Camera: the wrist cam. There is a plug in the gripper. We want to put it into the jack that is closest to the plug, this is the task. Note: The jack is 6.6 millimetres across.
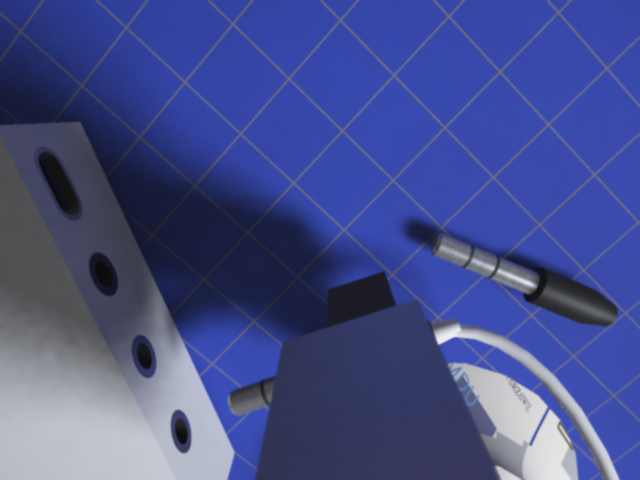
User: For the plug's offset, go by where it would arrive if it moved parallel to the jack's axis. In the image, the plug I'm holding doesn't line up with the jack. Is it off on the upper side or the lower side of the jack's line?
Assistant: upper
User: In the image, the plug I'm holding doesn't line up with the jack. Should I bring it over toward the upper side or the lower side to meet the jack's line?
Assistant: lower
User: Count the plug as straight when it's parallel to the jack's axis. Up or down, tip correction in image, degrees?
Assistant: Up 2°
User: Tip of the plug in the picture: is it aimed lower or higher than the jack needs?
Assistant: lower
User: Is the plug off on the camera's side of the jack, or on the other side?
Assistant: the camera's side
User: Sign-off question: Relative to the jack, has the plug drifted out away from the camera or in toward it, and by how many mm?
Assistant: In toward the camera, 1.5 mm
